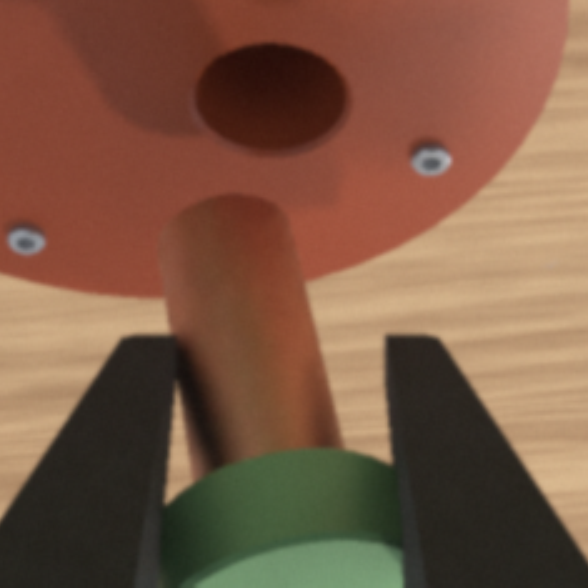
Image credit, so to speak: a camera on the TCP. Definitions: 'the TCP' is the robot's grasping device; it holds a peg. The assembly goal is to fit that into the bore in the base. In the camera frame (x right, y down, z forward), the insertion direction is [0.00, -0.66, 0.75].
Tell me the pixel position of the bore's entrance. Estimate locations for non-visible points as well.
(270, 102)
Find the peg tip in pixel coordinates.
(223, 234)
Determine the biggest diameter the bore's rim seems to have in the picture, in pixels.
152 px
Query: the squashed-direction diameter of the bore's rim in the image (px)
106 px
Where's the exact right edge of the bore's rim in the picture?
(346, 104)
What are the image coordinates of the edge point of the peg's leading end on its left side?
(163, 241)
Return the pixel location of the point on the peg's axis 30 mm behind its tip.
(278, 515)
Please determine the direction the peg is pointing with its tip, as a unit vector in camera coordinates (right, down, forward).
[-0.18, -0.65, 0.73]
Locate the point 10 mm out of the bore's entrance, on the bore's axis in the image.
(270, 177)
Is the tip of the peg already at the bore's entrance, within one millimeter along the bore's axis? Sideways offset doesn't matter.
No
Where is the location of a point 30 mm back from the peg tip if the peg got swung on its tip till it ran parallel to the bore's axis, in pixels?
(212, 518)
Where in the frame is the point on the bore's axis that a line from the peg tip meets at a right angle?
(270, 181)
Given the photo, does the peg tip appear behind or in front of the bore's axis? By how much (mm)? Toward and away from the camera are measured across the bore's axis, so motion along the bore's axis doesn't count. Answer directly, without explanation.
Behind, 8 mm
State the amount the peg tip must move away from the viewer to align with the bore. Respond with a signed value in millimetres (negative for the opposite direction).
-8
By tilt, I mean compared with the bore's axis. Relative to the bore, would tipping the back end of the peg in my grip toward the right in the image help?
No
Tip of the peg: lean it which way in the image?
Right
